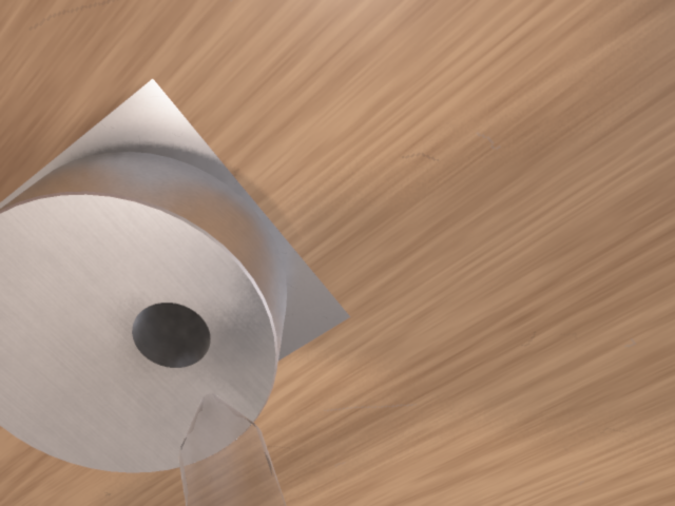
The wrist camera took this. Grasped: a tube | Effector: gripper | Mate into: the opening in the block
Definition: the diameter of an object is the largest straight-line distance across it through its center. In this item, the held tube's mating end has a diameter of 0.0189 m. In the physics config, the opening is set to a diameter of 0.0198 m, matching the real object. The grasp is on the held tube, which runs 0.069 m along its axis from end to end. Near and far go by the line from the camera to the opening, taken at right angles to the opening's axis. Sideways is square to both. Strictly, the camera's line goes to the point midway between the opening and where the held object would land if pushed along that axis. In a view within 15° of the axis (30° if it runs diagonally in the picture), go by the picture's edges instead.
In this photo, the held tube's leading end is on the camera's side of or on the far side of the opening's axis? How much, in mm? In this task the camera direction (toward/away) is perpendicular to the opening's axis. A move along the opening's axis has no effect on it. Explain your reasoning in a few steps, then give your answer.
Tip at (209, 401), opening at (171, 336)
Gap along the axis ≈ 11.0 mm
Pushed straight in, it lands at (217, 373)
Its miss has a component of 22.0 px away from the camera
Scale that way ≈ 3.17 px/mm
Offset = 22.0 / 3.17 = 6.9 mm
Answer: Far side, 6.9 mm
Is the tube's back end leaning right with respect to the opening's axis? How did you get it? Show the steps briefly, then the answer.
Tip at (209, 401)
30 mm back along its center line: (233, 495)
If it were straight, that would be at (182, 499)
The difference has a component of 47.1 px right
At about 4.93 px/mm, that's 47.1 / 4.93 = 9.6 mm
Its back end leans asin(9.6 / 30) = 19° that way, so its tip points left
Answer: Yes
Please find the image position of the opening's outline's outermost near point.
(181, 304)
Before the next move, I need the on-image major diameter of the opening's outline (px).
80 px
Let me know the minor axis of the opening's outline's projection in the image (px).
64 px
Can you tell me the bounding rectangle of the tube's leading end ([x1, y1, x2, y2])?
[200, 393, 219, 409]
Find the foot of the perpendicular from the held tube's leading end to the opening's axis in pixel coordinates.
(160, 362)
